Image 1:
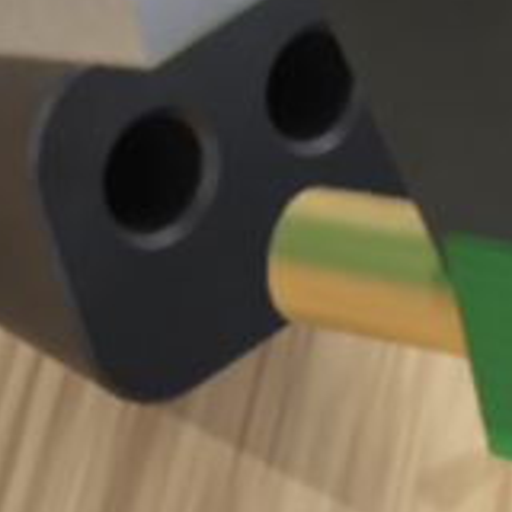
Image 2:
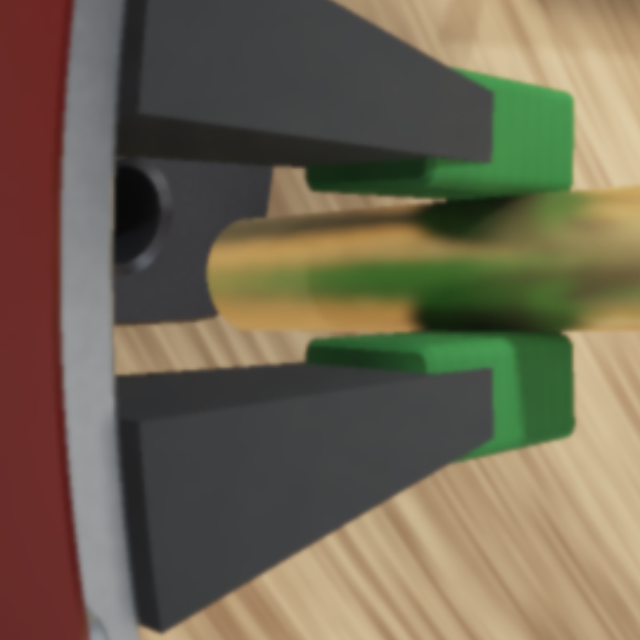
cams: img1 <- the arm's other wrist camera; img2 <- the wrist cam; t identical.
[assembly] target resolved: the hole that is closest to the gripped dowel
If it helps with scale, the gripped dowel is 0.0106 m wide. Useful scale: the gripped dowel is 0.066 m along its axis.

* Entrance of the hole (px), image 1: [160, 177]
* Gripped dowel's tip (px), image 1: [312, 256]
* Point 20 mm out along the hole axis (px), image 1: [296, 230]
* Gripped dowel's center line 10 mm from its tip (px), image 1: [417, 274]
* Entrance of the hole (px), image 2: [126, 217]
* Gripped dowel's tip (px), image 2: [250, 275]
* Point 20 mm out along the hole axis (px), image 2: [226, 252]
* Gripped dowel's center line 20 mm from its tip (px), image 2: [389, 268]
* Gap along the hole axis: 23.7 mm
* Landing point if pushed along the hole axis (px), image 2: [128, 230]
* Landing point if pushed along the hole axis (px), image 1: [148, 190]
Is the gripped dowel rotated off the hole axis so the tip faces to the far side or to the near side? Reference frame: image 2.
Far side
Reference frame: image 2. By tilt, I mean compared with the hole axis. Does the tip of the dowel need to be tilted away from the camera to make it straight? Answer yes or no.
no
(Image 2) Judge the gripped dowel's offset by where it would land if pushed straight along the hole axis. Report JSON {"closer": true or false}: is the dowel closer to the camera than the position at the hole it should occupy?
{"closer": false}
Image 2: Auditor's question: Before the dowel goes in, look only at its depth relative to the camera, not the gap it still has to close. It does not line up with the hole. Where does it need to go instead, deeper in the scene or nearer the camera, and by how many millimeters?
Nearer the camera, 0.8 mm
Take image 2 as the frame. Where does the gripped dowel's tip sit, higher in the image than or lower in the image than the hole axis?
Lower
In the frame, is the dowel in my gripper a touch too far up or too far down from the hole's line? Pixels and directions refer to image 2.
down
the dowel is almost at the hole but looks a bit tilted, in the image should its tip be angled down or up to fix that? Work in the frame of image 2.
its tip should be angled up.
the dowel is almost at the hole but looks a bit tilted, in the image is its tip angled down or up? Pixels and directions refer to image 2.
its tip is angled down.
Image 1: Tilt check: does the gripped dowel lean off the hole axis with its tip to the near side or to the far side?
Near side
